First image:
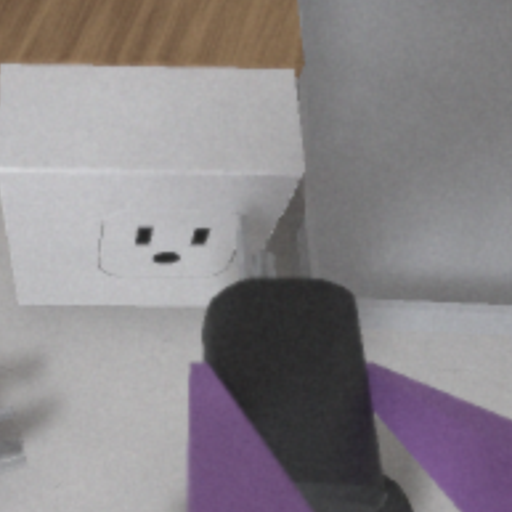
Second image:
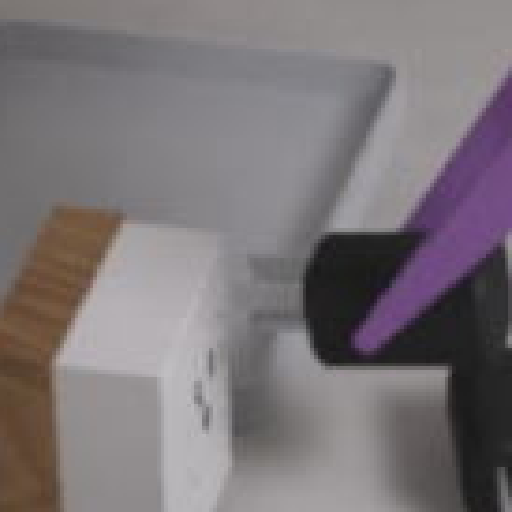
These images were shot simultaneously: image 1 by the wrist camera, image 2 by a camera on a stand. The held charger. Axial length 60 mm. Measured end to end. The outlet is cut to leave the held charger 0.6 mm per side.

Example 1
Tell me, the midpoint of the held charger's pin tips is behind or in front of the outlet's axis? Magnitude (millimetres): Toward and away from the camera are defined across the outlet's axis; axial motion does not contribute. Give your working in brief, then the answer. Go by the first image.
The first image: tip at (267, 239), outlet at (169, 246)
The second image: tip at (247, 300), outlet at (206, 397)
Let g be the gap along the axis, d the offset away from the first image's camera, and s the offset to the right in the first image
s ≈ 21.4 mm
In the first image it looks -0.4 mm out along the axis: 0.89 g + 0.45 d - 0.03 s = -0.4
In the second image it looks -23.7 mm across the axis (down is positive): 0.66 d - 0.75 s = -23.7
Solving: g = 6.1 mm, d = -11.6 mm
Answer: In front, 11.6 mm

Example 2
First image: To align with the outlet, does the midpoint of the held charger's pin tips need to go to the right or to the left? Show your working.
Tip at (267, 239), outlet at (169, 246)
Gap along the axis ≈ 6.0 mm
Pushed straight in, it lands at (265, 213)
Its miss has a component of 98.0 px to the right
Scale that way ≈ 4.58 px/mm
Offset = 98.0 / 4.58 = 21.4 mm
Answer: Left

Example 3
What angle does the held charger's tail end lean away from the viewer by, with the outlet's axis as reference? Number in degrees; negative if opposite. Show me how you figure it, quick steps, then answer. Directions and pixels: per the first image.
If it were straight, the held charger would be seen about 63° from end-on
It's seen about 54° from end-on
Its tail end leans 63 - 54 = 9° toward the viewer, so its tip points away from the viewer
Answer: -9

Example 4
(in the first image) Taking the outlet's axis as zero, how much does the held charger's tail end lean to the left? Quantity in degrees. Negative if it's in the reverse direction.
0
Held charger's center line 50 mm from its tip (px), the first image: (290, 466)
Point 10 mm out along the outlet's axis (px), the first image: (171, 286)
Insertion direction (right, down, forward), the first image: [-0.01, -0.95, 0.32]
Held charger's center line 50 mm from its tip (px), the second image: (457, 298)
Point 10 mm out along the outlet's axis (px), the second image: (248, 402)
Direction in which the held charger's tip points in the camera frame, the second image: [-0.93, 0.02, 0.37]
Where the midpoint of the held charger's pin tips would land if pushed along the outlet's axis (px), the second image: (222, 297)

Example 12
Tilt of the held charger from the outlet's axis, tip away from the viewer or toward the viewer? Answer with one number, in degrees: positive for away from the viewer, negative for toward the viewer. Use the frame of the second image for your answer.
+7

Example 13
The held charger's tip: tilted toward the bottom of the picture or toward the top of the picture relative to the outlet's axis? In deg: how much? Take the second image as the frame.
Down, 6°

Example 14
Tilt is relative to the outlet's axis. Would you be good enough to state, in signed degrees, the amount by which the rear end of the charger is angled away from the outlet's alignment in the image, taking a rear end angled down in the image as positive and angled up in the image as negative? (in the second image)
-6°
